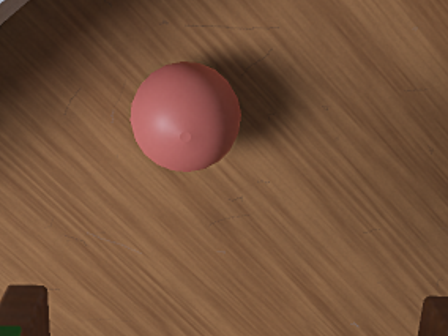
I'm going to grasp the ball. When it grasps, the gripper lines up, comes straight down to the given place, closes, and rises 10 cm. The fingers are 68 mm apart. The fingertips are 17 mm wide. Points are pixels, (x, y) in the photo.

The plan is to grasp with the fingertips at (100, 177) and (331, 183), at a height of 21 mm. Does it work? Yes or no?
No
